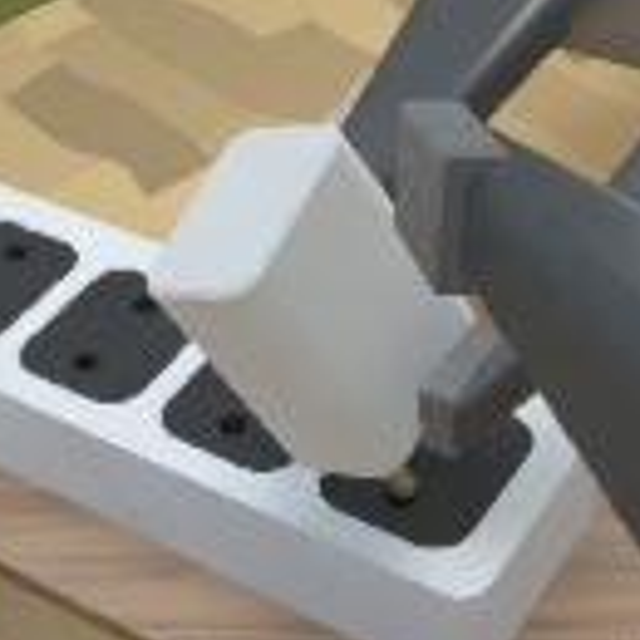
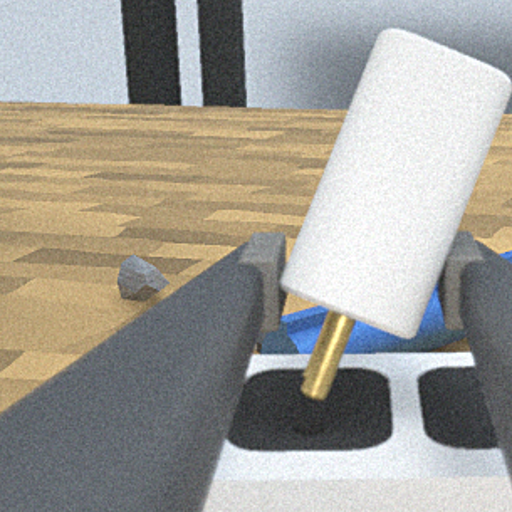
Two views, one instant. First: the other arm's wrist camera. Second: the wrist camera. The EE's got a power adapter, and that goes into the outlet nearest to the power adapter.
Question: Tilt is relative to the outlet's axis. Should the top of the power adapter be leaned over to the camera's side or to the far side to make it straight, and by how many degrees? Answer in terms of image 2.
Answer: To the camera's side, 16 degrees.

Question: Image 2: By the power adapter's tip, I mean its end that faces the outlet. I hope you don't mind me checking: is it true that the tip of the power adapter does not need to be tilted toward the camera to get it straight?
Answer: Yes

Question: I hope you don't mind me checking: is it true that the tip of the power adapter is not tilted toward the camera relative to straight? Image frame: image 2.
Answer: No

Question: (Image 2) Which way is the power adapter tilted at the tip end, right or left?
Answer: Left
